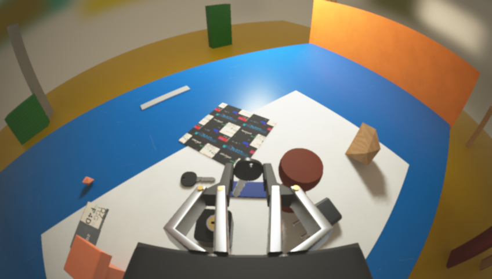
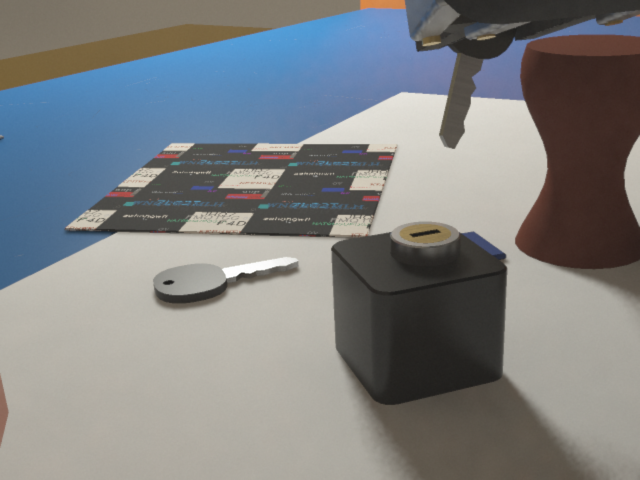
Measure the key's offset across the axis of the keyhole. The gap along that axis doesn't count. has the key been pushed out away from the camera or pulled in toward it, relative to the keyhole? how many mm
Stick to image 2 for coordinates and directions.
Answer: pushed out away from the camera, 31.5 mm
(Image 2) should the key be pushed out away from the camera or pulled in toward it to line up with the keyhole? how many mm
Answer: pulled in toward the camera, 31.5 mm
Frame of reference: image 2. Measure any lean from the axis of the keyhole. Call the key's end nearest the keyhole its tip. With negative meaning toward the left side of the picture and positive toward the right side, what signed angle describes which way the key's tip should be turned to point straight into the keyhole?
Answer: +12°
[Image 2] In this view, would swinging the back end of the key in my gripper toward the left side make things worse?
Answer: No
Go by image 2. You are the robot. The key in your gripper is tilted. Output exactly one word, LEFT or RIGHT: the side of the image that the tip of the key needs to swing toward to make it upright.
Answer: RIGHT
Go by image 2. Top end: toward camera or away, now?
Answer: away
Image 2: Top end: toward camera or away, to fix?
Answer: toward
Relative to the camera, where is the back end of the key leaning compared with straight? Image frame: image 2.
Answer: Away from the camera
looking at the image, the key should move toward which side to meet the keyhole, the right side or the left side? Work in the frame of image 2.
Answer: the left side
